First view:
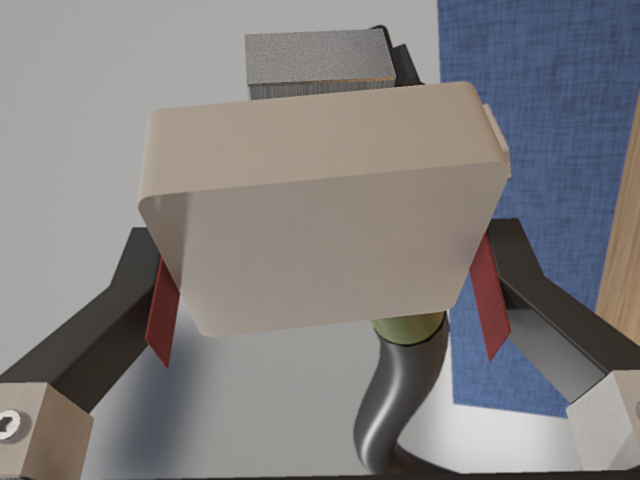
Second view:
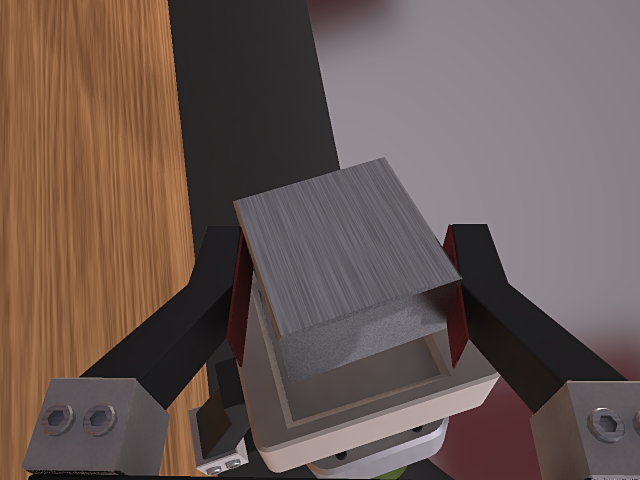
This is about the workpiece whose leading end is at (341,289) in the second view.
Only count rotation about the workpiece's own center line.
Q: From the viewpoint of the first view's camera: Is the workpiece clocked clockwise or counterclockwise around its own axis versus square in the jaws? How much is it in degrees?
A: clockwise, 21 degrees
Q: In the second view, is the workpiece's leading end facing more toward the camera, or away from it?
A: away
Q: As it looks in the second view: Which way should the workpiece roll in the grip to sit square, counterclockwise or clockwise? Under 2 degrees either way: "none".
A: clockwise
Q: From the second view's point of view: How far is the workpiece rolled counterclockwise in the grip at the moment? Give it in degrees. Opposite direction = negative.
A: 21
